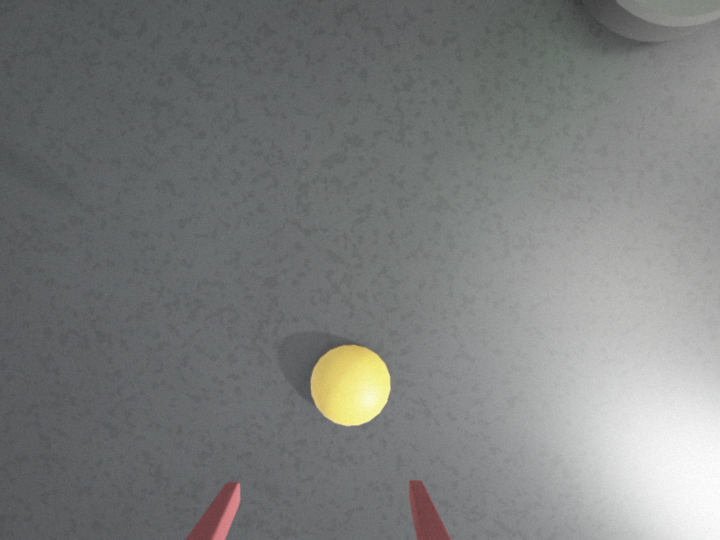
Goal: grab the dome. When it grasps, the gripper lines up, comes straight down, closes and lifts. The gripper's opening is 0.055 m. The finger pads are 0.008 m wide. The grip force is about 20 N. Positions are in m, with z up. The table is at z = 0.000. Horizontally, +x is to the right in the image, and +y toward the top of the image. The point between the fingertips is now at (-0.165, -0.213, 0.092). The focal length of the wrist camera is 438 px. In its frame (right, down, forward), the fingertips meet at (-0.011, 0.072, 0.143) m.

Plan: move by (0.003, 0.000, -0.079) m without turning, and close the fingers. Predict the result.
It slips out of the fingers as they lift.

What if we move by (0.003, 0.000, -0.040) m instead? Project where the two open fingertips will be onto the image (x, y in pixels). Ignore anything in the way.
(272, 431) and (405, 430)

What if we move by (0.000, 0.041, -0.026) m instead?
(253, 345) and (400, 344)

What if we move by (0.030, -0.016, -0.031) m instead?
(337, 479) and (474, 478)

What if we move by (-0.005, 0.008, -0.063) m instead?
(264, 391) and (381, 390)

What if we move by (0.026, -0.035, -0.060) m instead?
(330, 482) and (446, 481)

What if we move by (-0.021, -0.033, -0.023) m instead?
(203, 537) and (346, 535)
